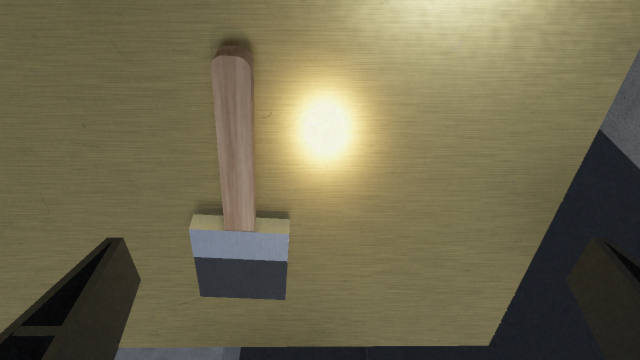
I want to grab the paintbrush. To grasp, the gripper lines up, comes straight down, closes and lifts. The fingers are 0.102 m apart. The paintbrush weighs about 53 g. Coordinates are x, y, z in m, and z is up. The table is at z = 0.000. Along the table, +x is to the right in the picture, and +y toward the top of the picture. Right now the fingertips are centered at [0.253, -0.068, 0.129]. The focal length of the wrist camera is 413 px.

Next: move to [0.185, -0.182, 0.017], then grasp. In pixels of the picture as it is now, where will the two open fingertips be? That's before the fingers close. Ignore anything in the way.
[137, 239] and [305, 239]

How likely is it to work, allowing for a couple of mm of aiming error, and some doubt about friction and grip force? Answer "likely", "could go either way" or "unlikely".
unlikely
